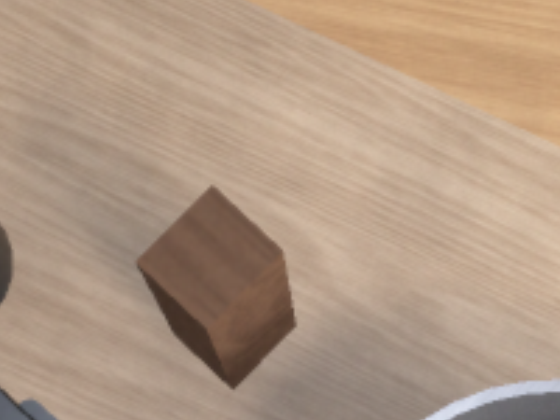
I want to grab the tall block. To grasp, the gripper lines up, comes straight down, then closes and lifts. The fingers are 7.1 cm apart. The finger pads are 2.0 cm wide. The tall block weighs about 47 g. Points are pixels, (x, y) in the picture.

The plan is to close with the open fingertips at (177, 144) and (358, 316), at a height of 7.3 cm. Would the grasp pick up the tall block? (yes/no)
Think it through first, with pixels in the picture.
Way in: clear.
The fingers overlap it by 3.1 cm from their tips.
Width at the pads: 2.5 cm
Once gripped, the pads press on it head-on.
Weight: about 47 g
Center of mass: (223, 296), 1.4 cm horizontally from the middle of where it's gripped
The pads can hold that.
Answer: yes
